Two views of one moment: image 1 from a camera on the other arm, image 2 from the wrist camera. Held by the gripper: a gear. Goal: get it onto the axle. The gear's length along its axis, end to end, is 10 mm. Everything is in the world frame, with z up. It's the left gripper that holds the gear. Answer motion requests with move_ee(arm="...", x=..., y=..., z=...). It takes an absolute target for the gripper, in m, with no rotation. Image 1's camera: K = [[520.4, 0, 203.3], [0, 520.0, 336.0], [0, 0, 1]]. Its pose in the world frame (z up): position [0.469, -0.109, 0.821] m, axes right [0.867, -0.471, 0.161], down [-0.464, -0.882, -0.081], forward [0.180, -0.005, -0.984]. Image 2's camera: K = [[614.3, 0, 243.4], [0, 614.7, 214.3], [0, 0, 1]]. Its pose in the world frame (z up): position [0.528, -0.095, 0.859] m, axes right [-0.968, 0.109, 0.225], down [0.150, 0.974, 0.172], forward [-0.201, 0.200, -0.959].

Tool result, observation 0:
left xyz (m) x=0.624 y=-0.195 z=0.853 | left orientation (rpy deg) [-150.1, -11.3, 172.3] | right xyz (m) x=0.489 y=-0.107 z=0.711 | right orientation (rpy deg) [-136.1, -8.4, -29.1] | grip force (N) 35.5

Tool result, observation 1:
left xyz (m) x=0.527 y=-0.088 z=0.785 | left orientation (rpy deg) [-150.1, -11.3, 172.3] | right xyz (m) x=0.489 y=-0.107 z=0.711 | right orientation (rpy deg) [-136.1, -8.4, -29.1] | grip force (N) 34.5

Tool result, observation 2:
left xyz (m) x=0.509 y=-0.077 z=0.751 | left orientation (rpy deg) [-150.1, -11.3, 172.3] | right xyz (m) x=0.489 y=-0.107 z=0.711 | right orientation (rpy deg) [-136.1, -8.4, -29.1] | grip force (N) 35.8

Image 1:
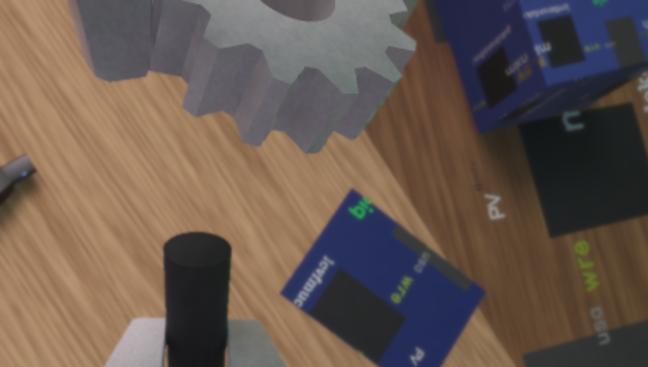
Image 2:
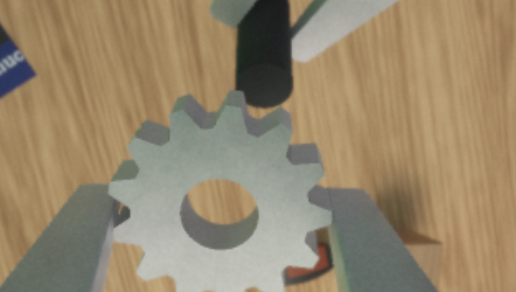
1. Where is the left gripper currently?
x=0.509 y=-0.077 z=0.751
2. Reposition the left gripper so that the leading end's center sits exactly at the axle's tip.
move_ee(arm="left", x=0.493, y=-0.094, z=0.727)
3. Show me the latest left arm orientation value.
[-150.1, -11.3, 172.3]
